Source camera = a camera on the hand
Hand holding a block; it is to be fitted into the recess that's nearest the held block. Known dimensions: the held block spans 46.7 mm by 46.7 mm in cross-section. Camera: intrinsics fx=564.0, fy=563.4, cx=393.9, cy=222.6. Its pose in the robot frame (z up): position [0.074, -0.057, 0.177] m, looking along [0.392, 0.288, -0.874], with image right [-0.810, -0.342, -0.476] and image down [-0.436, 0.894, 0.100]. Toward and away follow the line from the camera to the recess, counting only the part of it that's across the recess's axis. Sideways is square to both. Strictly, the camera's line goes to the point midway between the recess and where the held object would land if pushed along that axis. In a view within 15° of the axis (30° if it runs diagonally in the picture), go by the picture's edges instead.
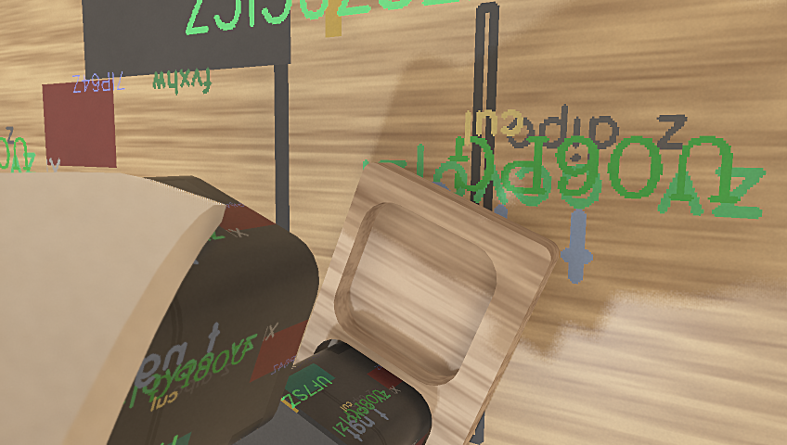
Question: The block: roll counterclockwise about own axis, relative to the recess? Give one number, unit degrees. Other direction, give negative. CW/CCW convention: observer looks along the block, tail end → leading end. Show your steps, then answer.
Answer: Across its leading end, its midline runs from [198, 379] to [248, 209]
Matched to the recess, that would run from [198, 379] to [248, 209]
So it's rolled about 0°
Answer: 0
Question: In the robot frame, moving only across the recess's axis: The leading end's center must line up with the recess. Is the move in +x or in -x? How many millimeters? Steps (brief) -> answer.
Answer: Move down in the image ≈ 16.1 mm, along [-0.72, 0.69, 0.00]
Move away from the camera ≈ -3.3 mm, along [0.69, 0.72, 0.00]
x: 16.1 × -0.72 + -3.3 × 0.69 = -13.9 mm
Answer: -x, 13.9 mm
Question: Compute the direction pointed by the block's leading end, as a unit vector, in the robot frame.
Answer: [0.00, -0.01, -1.00]
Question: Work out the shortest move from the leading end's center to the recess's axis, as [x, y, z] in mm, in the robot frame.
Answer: [-13.9, 8.8, 0.0]
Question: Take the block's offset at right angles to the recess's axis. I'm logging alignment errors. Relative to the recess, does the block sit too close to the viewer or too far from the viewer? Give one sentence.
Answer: It sits too far from the viewer.
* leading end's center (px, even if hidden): [222, 299]
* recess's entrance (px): [408, 293]
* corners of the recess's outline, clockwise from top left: [372, 191], [508, 261], [445, 399], [325, 320]
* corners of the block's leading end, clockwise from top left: [179, 168], [328, 257], [266, 434], [139, 331]
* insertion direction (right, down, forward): [0.48, -0.10, 0.87]
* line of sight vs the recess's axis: 30°
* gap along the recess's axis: 74.3 mm
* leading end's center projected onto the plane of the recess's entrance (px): [384, 251]
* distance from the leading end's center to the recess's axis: 16.5 mm
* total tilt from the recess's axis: 0°
